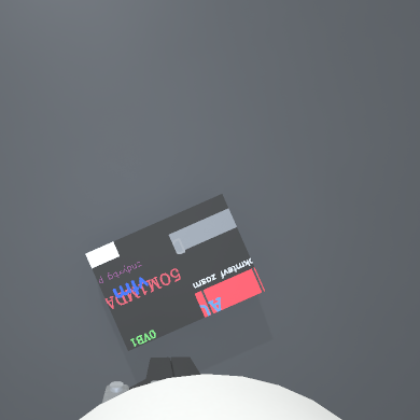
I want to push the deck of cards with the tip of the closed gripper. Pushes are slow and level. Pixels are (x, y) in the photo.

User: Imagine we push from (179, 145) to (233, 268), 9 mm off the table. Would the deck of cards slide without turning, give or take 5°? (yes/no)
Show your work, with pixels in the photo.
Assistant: In the photo, it goes mostly down.
The center of mass is at (173, 270).
The push's line passes right of the center of mass.
Pushing down, right of the center of mass, turns it clockwise.
Answer: no
